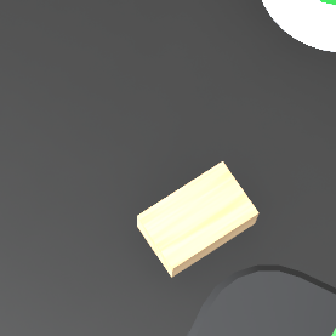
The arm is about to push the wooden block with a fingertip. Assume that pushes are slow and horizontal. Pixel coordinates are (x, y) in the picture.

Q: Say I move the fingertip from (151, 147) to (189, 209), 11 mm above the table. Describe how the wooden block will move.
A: It slides along with almost no turn.
